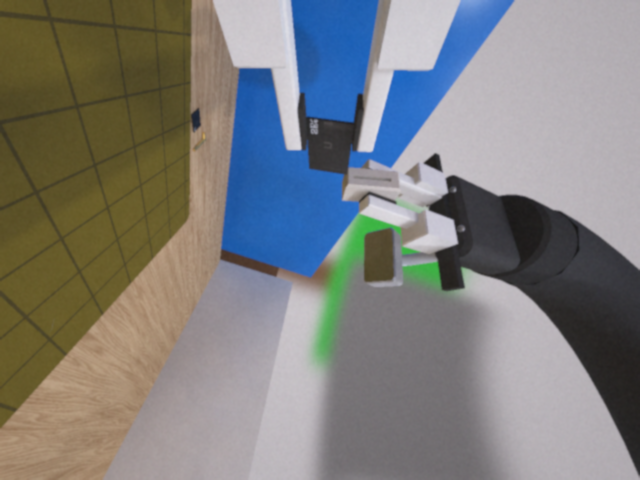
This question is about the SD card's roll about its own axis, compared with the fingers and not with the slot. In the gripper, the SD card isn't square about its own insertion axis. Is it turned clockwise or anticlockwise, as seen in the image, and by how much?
clockwise, 10.3°
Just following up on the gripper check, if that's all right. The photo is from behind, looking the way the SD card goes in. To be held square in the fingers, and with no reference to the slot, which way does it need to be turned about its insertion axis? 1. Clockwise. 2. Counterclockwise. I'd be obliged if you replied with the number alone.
2
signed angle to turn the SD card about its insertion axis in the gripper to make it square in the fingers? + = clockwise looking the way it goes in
-10.3°
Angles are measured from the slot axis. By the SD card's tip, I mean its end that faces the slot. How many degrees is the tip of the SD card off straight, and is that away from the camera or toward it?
4.6°, toward the camera
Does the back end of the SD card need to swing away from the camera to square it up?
No
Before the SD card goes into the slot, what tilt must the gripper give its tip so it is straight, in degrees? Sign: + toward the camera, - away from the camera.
-4.6°
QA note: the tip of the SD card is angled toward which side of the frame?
Right
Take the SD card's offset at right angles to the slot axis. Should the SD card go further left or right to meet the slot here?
right
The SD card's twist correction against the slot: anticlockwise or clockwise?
The twist correction is anticlockwise.
